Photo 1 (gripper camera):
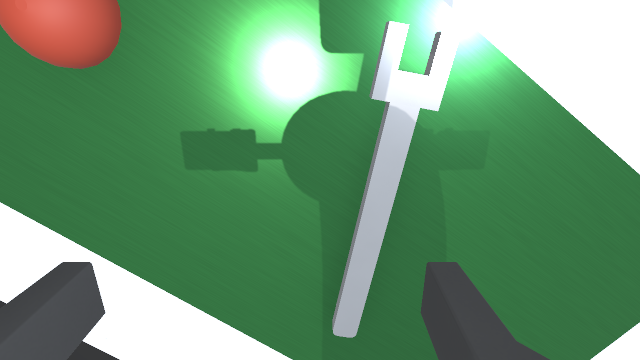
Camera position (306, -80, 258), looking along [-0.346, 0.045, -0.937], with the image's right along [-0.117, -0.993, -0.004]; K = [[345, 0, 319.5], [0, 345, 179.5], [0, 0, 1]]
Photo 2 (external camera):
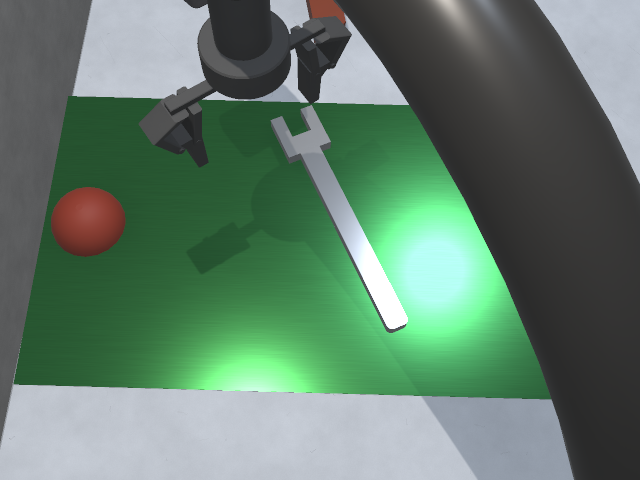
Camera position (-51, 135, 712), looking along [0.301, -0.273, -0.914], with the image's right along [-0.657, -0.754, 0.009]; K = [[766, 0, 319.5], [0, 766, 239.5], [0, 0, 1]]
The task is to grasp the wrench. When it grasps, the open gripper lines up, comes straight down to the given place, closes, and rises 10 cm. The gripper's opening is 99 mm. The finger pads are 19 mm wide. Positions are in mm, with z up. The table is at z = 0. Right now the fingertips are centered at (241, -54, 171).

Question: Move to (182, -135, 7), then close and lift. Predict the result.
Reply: It's held firmly, and lifts cleanly.

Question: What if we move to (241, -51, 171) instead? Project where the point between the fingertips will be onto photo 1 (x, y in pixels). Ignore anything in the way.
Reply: (251, 289)

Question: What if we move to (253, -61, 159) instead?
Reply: (282, 233)
